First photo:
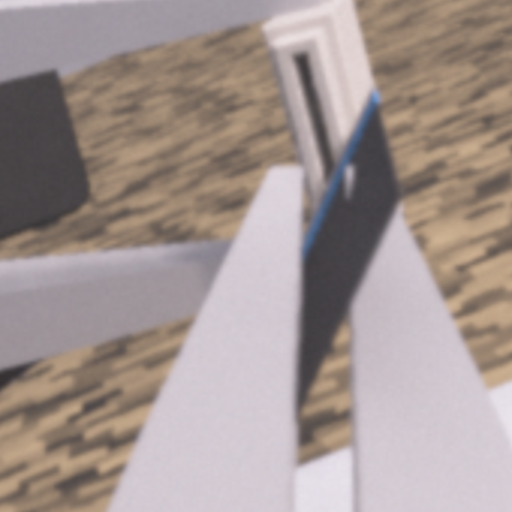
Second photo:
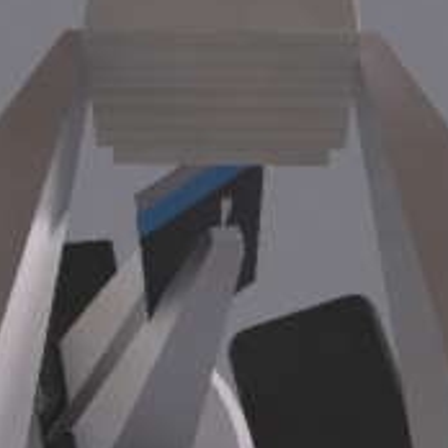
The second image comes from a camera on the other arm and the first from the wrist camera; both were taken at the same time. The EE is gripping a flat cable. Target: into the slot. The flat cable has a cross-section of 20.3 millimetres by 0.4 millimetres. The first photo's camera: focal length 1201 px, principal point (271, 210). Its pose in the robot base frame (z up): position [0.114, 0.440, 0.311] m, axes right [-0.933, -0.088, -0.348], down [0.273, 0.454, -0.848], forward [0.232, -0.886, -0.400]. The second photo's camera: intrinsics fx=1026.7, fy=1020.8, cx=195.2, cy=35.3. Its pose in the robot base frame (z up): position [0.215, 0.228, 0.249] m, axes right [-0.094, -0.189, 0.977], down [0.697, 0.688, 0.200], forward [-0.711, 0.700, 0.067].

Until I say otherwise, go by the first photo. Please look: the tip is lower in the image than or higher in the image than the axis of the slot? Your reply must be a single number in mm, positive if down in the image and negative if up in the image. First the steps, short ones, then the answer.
Tip at (333, 173), slot at (323, 152)
Gap along the axis ≈ 1.5 mm
Pushed straight in, it lands at (335, 169)
Its miss has a component of 16.8 px down in the image
Scale that way ≈ 9.08 px/mm
Offset = 16.8 / 9.08 = 1.9 mm
Final answer: +1.9

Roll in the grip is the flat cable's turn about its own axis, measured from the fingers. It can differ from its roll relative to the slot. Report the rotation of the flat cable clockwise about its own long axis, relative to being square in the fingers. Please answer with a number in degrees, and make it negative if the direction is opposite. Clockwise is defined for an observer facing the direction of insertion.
+24

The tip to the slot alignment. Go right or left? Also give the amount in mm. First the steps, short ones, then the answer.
Tip at (333, 173), slot at (323, 152)
Gap along the axis ≈ 1.5 mm
Pushed straight in, it lands at (335, 169)
Its miss has a component of 11.7 px right
Scale that way ≈ 9.3 px/mm
Offset = 11.7 / 9.3 = 1.3 mm
Final answer: left, 1.3 mm

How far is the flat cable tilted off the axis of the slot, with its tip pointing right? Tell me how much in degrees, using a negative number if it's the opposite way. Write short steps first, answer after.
Tip at (333, 173)
30 mm back along its center line: (336, 253)
If it were straight, that would be at (294, 261)
The difference has a component of 41.2 px right
At about 12.11 px/mm, that's 41.2 / 12.11 = 3.4 mm
Its rear end leans asin(3.4 / 30) = 7° that way, so its tip points left
Final answer: -7

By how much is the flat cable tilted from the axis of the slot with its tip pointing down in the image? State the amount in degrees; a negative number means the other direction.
+1

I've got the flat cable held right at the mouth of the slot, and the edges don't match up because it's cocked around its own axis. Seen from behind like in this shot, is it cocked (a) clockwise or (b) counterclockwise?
a

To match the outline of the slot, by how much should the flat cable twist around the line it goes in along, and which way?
Anticlockwise, 38°.

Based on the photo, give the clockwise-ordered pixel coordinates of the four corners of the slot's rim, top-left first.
(291, 56), (306, 53), (355, 244), (340, 247)

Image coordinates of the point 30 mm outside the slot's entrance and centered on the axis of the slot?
(282, 234)

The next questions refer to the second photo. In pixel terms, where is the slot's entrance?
(220, 150)

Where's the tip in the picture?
(203, 153)

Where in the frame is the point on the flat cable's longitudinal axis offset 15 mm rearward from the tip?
(203, 213)

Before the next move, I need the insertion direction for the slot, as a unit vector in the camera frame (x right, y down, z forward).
[-0.01, -0.71, -0.70]

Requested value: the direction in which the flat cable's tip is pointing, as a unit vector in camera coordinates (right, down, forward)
[-0.01, -0.63, -0.78]

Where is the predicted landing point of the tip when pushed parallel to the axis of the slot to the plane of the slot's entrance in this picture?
(203, 145)
